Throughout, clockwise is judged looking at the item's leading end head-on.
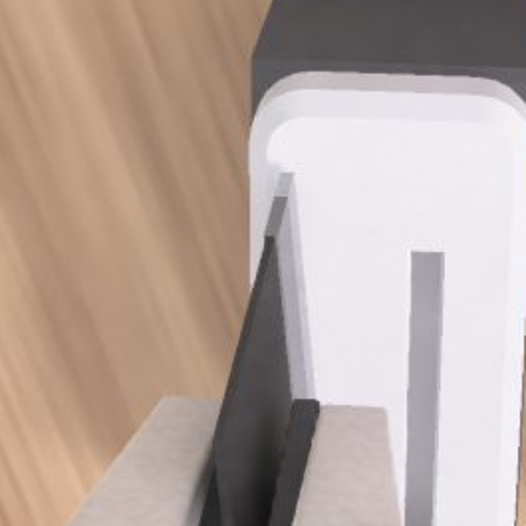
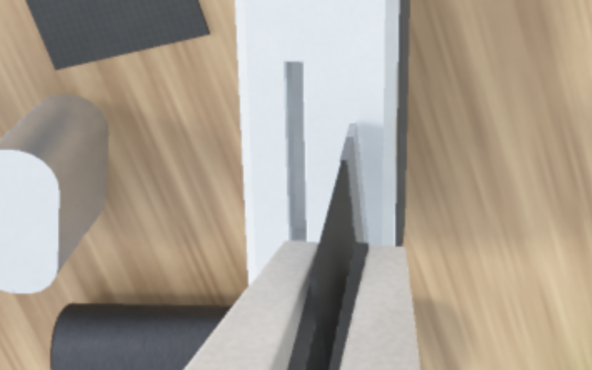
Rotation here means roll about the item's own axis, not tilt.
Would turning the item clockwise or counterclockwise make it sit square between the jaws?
Counterclockwise

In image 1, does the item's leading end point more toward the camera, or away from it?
Away
